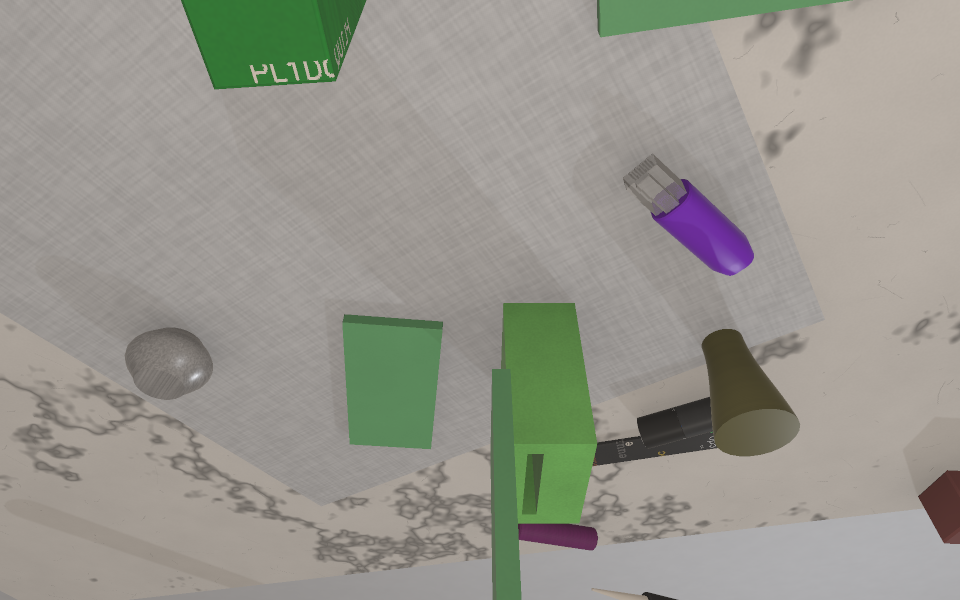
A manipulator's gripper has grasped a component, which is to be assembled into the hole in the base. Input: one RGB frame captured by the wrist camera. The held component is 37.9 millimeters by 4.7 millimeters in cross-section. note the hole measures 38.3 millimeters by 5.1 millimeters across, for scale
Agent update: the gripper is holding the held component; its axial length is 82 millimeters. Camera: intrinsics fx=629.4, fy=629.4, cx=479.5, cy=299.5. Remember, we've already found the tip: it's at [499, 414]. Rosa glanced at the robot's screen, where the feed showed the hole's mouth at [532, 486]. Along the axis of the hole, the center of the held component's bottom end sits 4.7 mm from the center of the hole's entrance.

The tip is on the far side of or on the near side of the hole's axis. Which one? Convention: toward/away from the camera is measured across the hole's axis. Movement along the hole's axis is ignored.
Near side
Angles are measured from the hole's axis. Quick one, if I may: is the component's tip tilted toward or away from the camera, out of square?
Away
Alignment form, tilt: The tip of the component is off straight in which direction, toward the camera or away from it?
The tip is off straight by 2° away from the camera.
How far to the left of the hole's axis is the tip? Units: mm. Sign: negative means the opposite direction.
+8.7
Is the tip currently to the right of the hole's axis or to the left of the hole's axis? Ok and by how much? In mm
Left, 8.7 mm
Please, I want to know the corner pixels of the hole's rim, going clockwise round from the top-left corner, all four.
[527, 454], [543, 454], [536, 514], [521, 514]
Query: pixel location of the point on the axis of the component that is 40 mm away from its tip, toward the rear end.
[503, 554]
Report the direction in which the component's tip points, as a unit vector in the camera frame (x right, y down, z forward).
[0.00, -0.67, 0.74]
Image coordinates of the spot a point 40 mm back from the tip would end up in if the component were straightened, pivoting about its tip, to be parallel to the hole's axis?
[503, 557]
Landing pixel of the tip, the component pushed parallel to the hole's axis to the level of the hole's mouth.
[499, 401]
